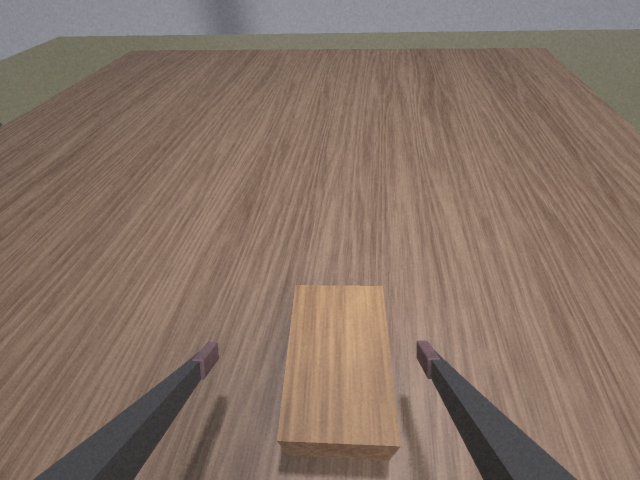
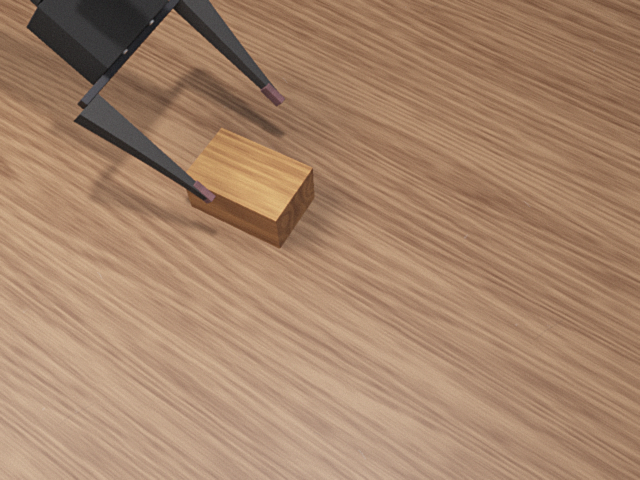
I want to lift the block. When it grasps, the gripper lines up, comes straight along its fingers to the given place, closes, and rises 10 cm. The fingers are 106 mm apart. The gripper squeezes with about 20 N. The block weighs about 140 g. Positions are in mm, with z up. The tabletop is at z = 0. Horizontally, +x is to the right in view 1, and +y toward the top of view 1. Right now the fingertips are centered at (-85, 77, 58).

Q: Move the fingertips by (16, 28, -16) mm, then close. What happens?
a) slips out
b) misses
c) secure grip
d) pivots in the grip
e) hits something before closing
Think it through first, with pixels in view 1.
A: Open fingertips: (260, 316) and (427, 314)
Their height above the table: 42 mm
Way in: clear.
The fingers overlap it by 7 mm from their tips.
Width at the pads: 59 mm
Once gripped, the pads press on it head-on.
Weight: about 140 g
Center of mass: (338, 365)
The pads can hold that.
Answer: c
